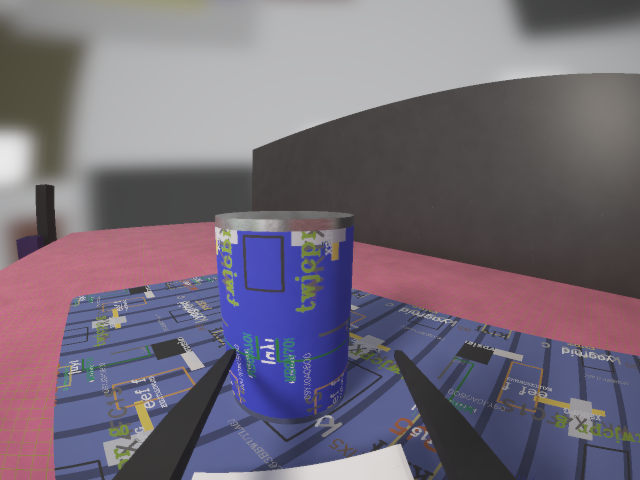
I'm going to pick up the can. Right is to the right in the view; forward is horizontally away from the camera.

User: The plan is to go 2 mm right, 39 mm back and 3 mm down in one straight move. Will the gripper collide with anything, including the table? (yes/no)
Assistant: no
